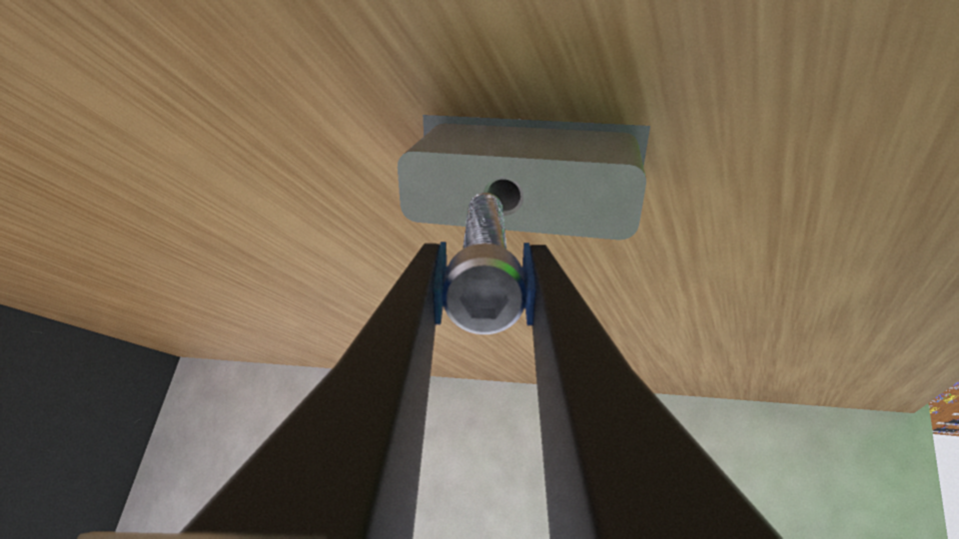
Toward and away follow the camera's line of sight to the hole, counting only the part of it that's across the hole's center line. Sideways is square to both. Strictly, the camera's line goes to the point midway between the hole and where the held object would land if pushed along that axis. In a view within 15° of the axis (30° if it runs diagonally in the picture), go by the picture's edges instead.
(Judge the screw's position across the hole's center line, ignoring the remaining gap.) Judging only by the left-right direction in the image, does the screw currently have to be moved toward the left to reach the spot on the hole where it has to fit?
No

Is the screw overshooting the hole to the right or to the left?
left

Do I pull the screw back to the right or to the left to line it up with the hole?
right

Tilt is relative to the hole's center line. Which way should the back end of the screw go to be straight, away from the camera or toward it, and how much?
Away from the camera, 10 degrees.

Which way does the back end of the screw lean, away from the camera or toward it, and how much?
Toward the camera, 10 degrees.

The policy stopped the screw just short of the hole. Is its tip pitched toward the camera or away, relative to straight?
Its tip is pitched away from the camera.

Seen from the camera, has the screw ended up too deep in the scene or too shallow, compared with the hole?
Too shallow

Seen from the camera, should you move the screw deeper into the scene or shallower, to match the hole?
Deeper

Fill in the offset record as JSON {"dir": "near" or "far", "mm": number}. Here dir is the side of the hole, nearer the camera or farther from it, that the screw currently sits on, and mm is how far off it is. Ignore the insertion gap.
{"dir": "near", "mm": 3.0}

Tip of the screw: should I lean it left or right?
Right.

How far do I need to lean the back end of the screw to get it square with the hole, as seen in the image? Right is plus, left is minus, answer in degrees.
-7°

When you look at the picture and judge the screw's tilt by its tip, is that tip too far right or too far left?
The tip is too far left.
